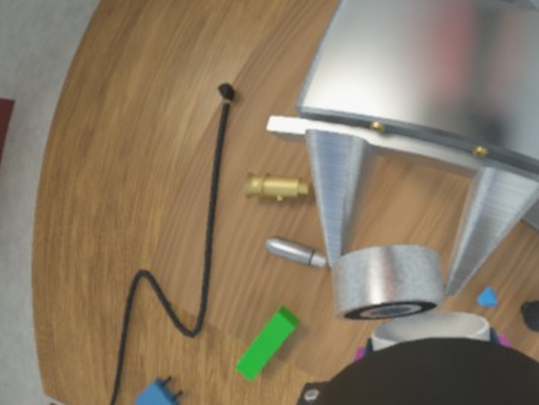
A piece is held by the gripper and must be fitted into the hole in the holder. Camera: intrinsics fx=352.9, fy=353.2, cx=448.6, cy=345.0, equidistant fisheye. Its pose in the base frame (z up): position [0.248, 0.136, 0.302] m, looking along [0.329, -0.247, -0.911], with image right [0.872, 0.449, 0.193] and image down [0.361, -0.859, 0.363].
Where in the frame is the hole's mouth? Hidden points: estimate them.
[430, 325]
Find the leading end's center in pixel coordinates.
[390, 311]
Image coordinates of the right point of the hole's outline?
[483, 320]
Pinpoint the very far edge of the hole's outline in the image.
[426, 313]
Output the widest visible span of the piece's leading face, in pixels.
111 px
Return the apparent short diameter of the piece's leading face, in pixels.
18 px
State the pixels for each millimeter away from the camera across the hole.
0.7
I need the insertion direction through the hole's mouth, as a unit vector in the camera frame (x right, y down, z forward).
[0.06, 0.95, 0.32]
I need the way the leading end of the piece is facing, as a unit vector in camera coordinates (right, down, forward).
[0.13, 0.99, -0.04]
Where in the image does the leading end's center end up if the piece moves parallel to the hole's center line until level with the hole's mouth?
[392, 331]
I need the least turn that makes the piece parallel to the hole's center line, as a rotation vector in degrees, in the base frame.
[18, 11, 0]
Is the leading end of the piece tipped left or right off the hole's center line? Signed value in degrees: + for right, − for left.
1
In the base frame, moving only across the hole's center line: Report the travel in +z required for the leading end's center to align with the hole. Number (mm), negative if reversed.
-1.8
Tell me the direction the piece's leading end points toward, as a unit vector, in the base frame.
[0.46, -0.78, 0.43]
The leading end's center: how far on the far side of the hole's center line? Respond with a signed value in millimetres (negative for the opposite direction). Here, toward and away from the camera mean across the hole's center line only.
-2.7
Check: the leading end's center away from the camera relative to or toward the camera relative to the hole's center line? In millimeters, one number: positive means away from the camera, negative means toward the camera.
-2.7
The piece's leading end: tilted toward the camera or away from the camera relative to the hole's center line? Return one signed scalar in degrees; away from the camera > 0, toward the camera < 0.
-21
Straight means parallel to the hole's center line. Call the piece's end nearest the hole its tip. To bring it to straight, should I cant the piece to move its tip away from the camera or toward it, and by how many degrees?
Tip away from the camera, 21°
